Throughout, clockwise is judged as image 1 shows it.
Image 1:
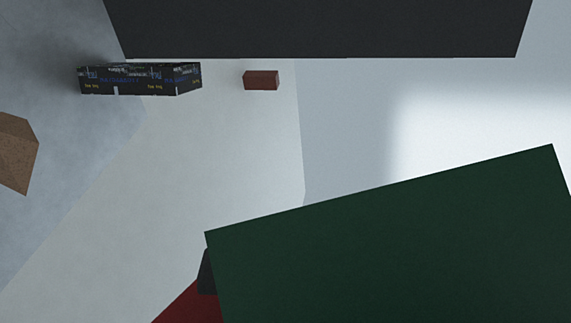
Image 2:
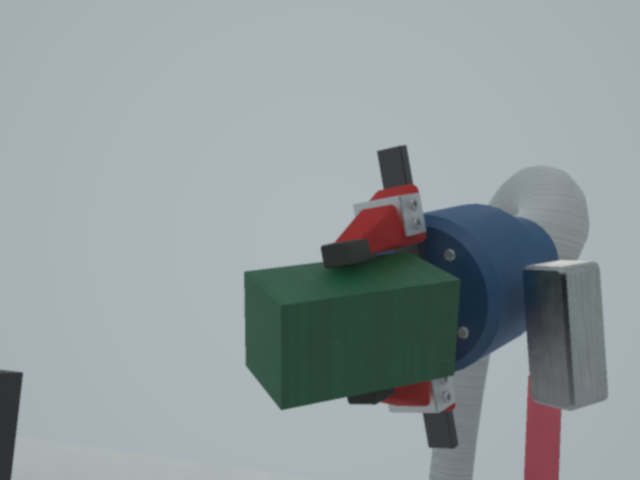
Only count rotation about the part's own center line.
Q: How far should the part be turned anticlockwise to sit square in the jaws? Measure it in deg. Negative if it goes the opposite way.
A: -17
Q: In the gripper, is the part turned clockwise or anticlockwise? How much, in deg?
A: 17° anticlockwise
